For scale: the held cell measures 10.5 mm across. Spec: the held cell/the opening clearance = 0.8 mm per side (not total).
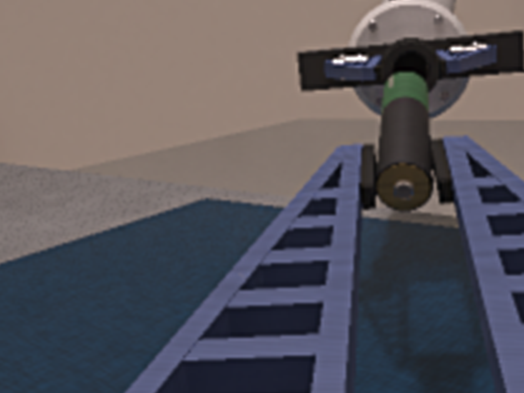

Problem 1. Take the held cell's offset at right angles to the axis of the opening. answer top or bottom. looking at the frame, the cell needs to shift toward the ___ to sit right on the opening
top
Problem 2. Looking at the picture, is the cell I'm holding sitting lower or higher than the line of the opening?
lower
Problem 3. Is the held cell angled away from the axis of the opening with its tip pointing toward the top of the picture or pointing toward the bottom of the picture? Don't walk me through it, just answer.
up
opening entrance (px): [410, 70]
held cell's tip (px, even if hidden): [405, 91]
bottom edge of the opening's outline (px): [410, 88]
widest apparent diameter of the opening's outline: 37 px
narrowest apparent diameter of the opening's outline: 36 px
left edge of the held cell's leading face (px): [384, 91]
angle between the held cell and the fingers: 5°
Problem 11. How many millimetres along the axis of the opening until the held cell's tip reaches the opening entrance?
Can't tell exactly from nearly end-on: about 60 to 82 mm. A look from the side would help.
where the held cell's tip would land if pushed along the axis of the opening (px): [405, 76]
